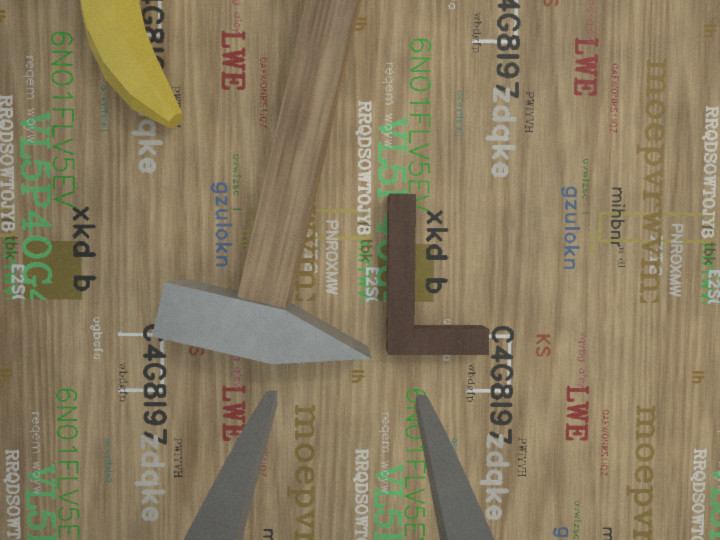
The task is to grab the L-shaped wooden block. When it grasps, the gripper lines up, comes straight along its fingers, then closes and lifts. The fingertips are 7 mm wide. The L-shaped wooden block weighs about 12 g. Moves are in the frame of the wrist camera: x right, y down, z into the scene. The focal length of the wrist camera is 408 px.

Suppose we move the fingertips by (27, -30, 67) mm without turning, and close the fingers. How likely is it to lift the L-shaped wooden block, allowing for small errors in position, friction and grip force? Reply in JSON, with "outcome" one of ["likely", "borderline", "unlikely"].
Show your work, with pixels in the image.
Open fingertips: (353, 302) and (449, 305)
Their height above the table: 7 mm
Way in: clear.
The fingers overlap it by 6 mm from their tips.
Width at the pads: 13 mm
Once gripped, the pads press on it head-on.
Weight: about 12 g
Center of mass: (416, 295)
The pads can hold that.
Answer: {"outcome": "likely"}
